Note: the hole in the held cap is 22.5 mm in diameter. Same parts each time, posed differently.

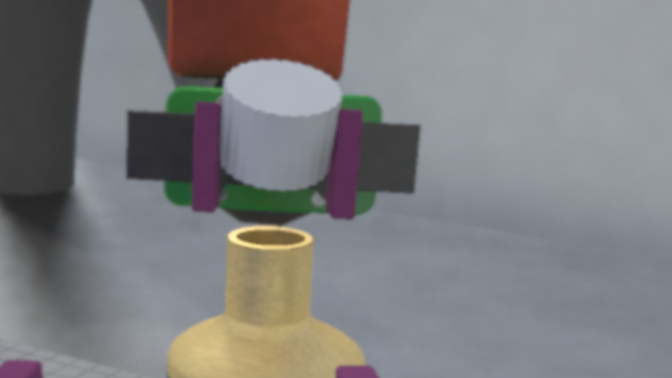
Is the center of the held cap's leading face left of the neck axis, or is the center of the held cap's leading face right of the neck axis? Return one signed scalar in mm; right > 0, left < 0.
0.0
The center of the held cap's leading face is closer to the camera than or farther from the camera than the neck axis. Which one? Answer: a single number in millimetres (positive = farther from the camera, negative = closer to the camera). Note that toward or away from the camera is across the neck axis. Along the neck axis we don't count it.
0.0
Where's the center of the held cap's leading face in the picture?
[273, 159]
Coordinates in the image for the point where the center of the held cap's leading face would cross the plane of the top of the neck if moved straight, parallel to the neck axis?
[270, 237]

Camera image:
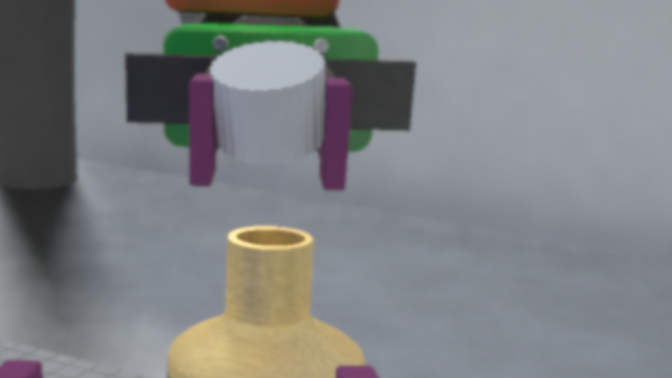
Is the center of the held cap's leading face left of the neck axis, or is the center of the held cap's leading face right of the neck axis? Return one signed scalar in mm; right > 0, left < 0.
-0.7
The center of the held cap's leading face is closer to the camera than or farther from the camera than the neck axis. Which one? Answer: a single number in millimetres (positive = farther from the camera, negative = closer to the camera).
10.0
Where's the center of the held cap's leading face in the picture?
[271, 137]
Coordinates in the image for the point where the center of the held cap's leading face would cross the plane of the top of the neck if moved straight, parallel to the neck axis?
[268, 227]

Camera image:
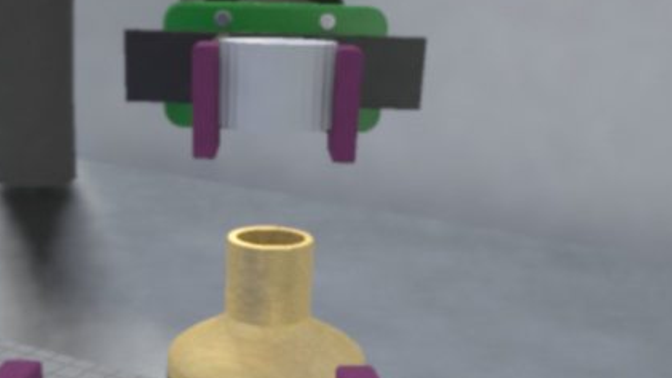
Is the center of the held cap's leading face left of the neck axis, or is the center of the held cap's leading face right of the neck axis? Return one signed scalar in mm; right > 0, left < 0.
0.0
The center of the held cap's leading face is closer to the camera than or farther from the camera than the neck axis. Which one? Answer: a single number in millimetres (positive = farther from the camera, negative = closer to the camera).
0.0
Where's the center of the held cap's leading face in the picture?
[274, 125]
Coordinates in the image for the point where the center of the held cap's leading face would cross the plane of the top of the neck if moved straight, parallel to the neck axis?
[270, 237]

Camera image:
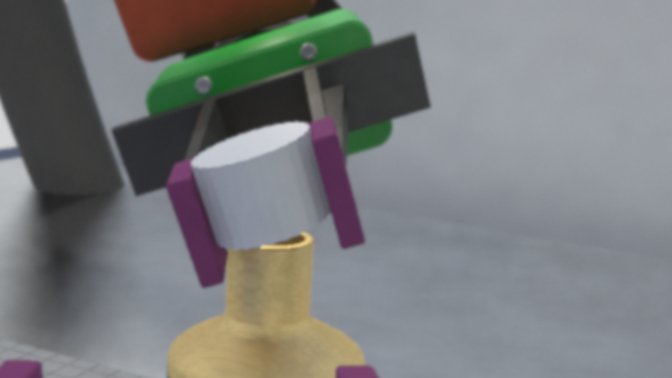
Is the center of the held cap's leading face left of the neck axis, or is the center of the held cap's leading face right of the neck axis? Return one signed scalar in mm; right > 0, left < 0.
0.7
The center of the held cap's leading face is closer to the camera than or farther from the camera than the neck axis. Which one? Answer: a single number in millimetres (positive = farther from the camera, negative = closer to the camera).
-18.4
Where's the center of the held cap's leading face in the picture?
[274, 224]
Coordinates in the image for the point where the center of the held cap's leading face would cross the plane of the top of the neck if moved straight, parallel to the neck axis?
[272, 258]

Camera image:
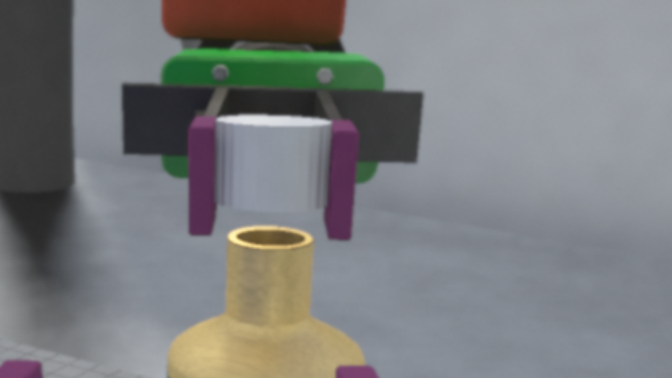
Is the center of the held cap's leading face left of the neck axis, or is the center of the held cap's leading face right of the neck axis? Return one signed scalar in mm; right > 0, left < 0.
-0.3
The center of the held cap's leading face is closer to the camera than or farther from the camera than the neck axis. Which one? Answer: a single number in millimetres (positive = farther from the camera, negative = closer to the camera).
-6.4
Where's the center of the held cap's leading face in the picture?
[270, 202]
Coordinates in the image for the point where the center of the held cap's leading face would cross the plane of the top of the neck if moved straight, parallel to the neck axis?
[269, 244]

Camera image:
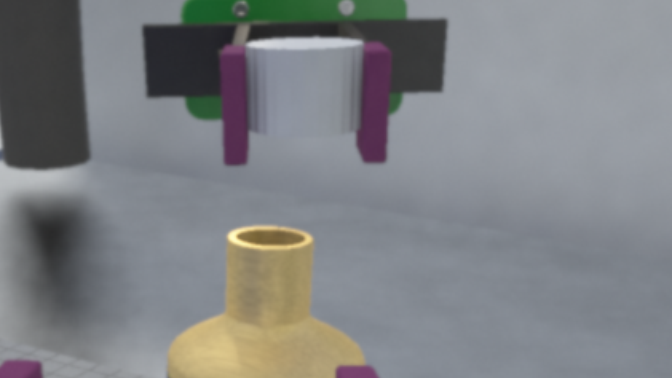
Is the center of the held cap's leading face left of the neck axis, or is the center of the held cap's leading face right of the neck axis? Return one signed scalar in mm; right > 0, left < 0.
6.8
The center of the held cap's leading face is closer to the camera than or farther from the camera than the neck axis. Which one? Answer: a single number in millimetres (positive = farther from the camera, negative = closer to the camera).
0.4
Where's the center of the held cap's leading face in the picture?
[303, 126]
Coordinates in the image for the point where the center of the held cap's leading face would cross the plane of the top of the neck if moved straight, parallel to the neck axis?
[298, 237]

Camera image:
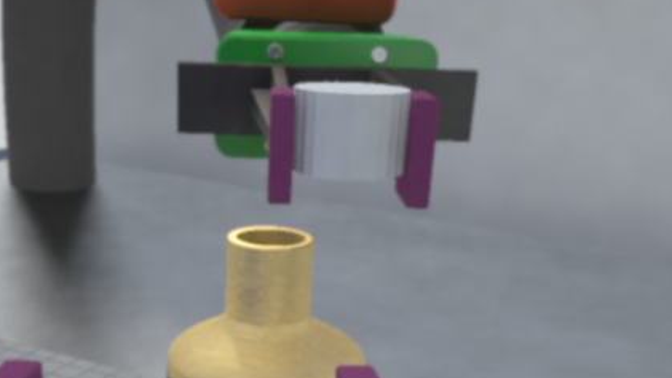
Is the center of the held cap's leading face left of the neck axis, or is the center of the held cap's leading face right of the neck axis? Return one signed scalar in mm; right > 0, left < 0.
17.4
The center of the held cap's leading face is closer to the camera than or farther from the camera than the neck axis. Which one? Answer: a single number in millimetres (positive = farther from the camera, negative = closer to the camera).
-0.1
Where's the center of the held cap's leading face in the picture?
[346, 169]
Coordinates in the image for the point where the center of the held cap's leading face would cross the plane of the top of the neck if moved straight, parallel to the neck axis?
[341, 240]

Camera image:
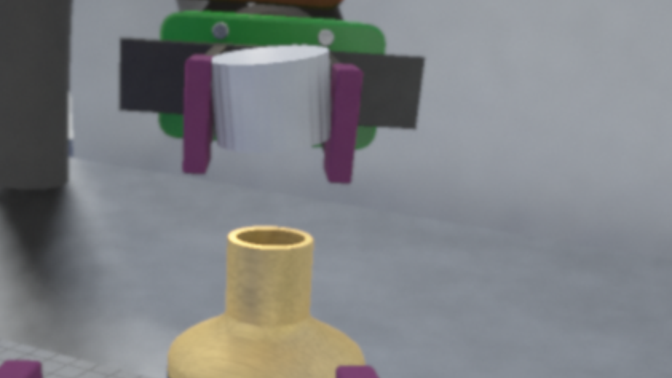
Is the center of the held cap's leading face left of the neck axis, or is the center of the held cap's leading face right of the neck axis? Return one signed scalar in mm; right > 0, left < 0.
0.0
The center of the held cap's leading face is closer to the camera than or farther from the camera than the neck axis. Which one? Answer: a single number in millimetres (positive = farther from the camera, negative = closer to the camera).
-4.2
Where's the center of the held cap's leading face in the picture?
[274, 138]
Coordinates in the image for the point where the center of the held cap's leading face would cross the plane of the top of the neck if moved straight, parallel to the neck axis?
[270, 241]
